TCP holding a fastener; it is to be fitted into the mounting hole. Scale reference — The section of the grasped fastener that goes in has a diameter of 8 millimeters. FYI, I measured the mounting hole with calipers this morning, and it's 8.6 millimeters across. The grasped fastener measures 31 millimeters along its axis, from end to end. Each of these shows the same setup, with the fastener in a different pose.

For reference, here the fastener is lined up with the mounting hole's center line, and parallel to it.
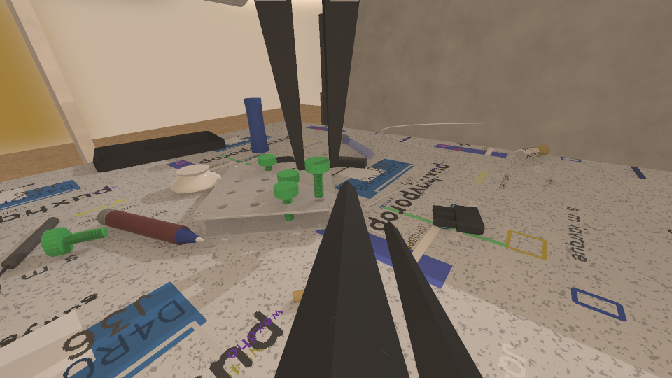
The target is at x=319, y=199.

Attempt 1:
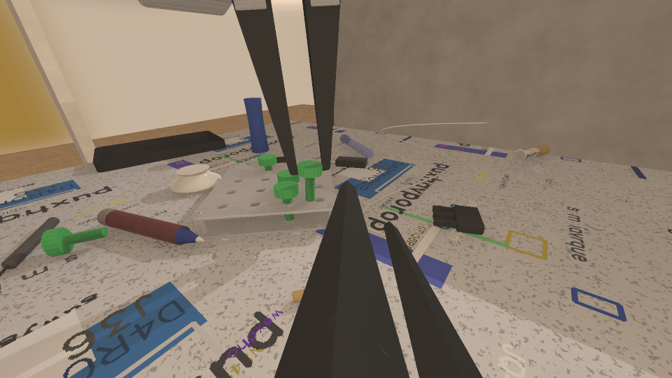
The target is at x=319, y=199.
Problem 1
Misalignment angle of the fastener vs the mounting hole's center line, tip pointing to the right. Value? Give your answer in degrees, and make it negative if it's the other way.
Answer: -3
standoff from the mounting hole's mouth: 0.4 mm

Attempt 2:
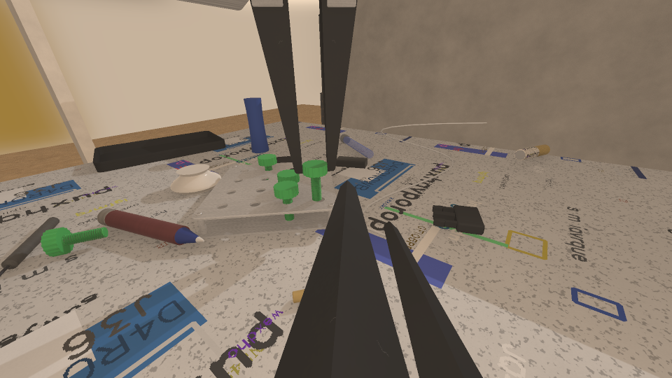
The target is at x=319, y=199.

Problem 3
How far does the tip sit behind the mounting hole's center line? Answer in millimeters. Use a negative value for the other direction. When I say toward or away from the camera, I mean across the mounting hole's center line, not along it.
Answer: 0.0

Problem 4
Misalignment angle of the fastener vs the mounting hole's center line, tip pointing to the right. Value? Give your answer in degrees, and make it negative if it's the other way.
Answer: 0
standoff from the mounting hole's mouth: 0.5 mm

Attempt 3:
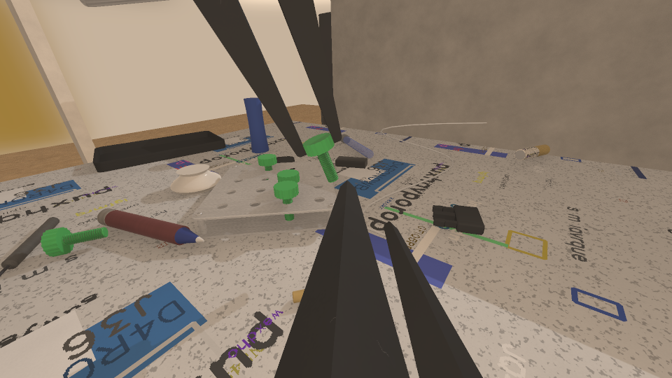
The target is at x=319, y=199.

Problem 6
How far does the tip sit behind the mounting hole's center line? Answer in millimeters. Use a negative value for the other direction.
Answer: -23.8

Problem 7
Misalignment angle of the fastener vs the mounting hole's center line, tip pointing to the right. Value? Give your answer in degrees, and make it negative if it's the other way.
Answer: 19
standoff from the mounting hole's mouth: 27.4 mm

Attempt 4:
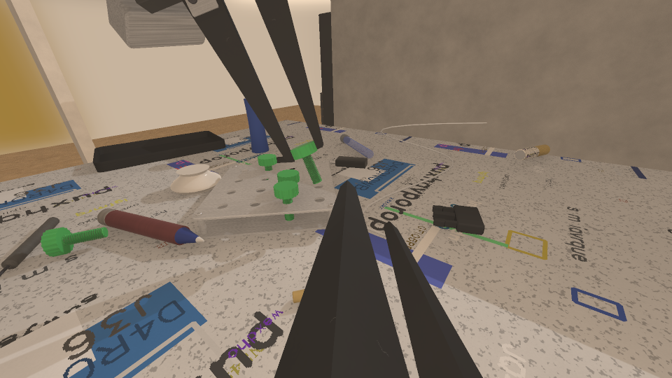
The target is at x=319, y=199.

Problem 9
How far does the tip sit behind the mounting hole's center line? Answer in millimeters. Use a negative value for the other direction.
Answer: -1.4

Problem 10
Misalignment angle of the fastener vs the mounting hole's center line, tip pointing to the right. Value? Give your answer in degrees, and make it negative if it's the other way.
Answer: 19
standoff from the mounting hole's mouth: 16.3 mm

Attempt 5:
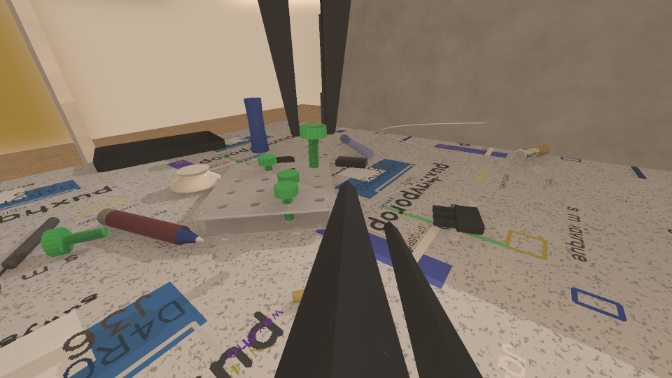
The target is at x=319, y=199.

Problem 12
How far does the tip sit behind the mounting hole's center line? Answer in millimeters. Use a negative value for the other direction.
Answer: -3.9

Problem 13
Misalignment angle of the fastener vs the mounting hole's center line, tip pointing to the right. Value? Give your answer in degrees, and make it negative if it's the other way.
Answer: -2
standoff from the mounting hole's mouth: 30.1 mm

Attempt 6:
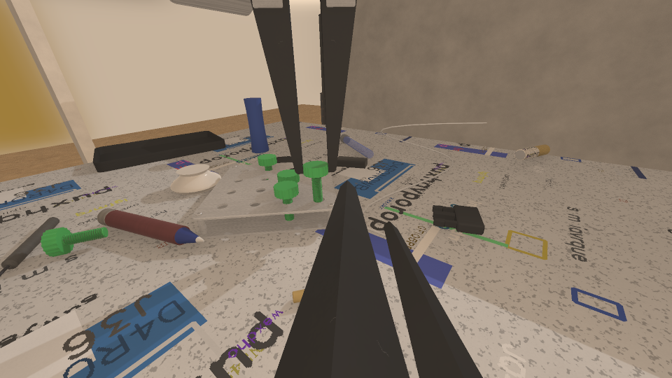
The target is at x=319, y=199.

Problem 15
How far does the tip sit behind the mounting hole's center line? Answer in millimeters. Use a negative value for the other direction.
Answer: -2.7

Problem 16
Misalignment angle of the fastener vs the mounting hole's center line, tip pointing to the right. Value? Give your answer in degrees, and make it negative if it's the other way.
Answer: 1
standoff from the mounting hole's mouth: 0.5 mm

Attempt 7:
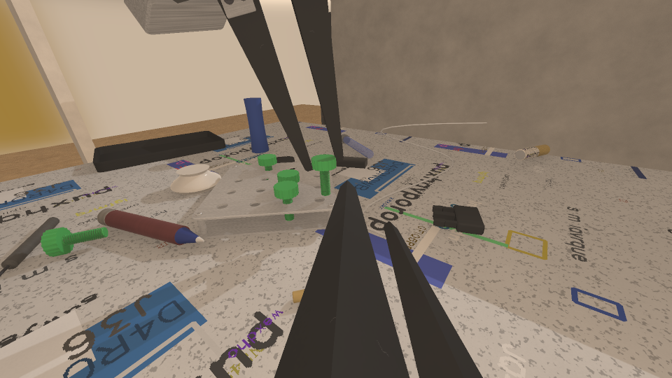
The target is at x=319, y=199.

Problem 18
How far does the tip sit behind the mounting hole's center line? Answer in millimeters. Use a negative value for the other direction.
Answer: 0.5

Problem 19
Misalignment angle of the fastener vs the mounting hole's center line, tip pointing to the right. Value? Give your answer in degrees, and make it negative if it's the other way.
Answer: 1
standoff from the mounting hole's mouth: 4.5 mm
